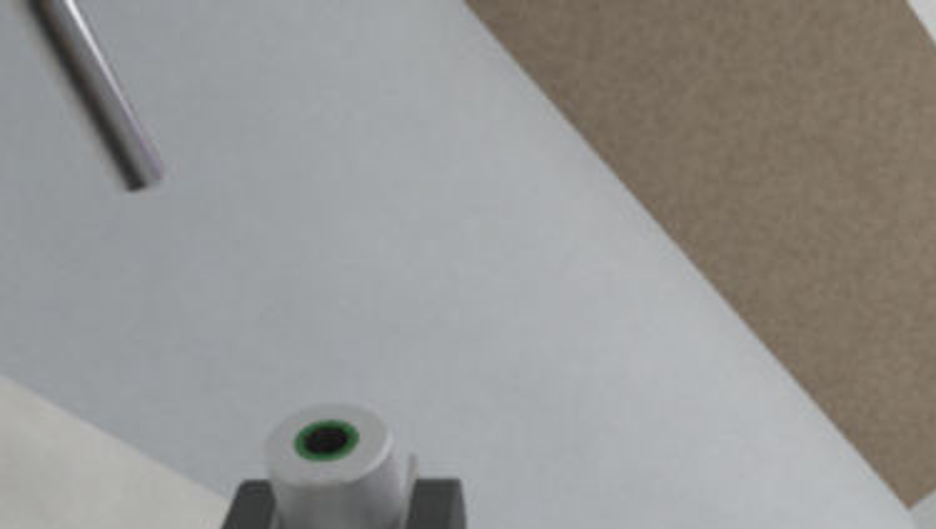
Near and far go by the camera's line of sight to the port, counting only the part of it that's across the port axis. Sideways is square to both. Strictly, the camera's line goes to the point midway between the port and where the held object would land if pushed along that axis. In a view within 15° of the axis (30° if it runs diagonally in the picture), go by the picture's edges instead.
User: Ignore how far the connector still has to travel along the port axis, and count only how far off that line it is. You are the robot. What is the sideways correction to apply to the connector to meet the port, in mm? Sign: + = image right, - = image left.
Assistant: +8 mm

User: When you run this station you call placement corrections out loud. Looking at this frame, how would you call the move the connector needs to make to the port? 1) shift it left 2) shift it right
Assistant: 2

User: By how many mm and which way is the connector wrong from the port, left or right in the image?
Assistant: 8 mm left

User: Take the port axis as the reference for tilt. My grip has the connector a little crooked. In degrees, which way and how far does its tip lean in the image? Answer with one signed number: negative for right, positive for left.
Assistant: -10°
